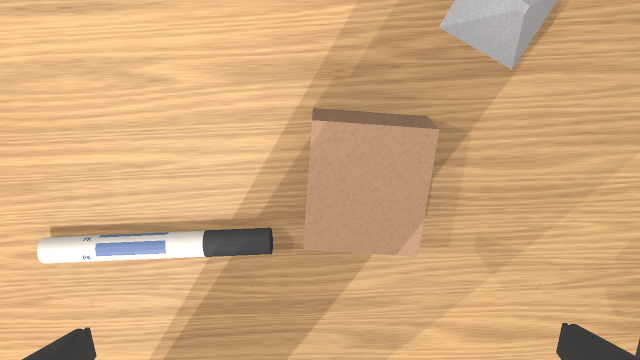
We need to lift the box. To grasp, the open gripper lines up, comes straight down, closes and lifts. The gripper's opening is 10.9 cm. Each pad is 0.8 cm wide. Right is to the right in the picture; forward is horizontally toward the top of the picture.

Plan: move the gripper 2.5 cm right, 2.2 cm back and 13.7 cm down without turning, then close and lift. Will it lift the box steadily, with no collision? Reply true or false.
false
